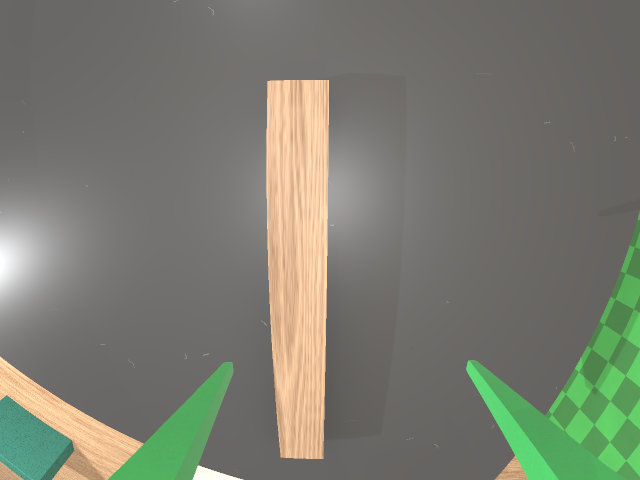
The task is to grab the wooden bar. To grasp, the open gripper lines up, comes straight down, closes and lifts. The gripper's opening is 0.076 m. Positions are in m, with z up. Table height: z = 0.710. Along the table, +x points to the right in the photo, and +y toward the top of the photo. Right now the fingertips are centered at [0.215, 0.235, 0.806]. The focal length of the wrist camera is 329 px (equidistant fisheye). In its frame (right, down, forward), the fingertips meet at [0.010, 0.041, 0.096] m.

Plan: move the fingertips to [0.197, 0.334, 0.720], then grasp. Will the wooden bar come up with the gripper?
Yes

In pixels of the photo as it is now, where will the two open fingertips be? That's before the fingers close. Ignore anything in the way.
[235, 100] and [379, 99]

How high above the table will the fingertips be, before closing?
0.010 m

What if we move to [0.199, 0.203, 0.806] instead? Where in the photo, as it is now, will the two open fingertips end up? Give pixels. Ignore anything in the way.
[203, 430] and [408, 437]

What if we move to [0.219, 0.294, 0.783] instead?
[250, 174] and [469, 180]

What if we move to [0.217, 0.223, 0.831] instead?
[223, 448] and [490, 439]

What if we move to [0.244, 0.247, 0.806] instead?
[322, 337] and [542, 325]

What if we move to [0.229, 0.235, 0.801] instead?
[277, 360] and [495, 352]

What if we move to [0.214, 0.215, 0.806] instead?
[236, 412] and [452, 410]

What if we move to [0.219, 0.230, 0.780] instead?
[260, 341] and [449, 340]
